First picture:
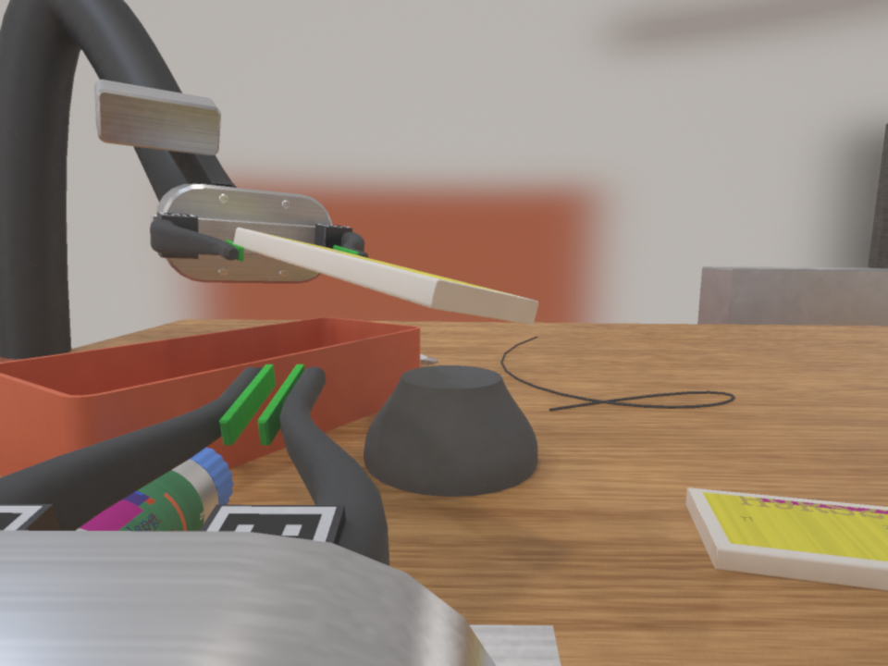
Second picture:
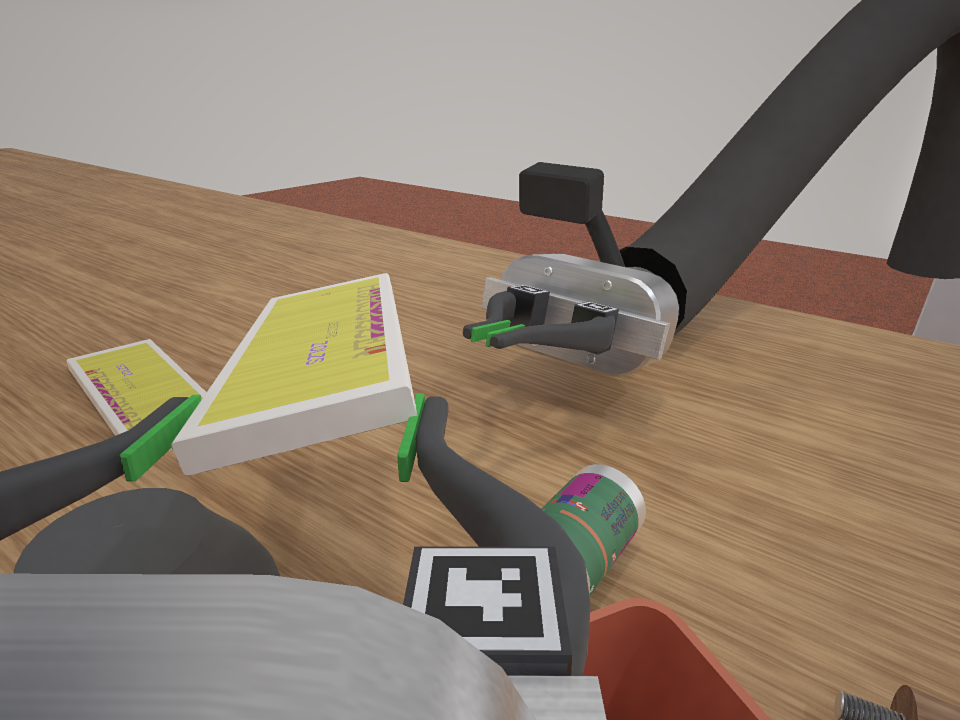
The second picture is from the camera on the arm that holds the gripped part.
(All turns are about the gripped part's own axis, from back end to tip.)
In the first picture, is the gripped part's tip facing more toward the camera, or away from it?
toward
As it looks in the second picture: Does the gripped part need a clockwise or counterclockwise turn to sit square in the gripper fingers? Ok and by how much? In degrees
clockwise, 10°
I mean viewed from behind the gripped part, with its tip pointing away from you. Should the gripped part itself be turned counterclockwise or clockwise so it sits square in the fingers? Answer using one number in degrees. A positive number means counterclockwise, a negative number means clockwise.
-10
